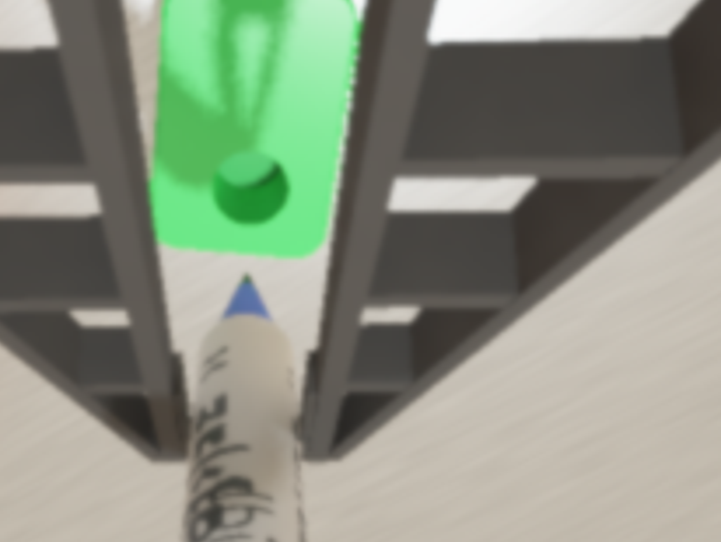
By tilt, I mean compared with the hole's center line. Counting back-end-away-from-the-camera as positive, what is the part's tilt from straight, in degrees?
-4 degrees
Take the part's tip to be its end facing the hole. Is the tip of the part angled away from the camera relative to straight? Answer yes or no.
yes
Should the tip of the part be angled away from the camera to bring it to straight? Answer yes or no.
no
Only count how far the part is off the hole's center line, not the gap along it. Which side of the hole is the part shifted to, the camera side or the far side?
The camera side, 1.1 mm.
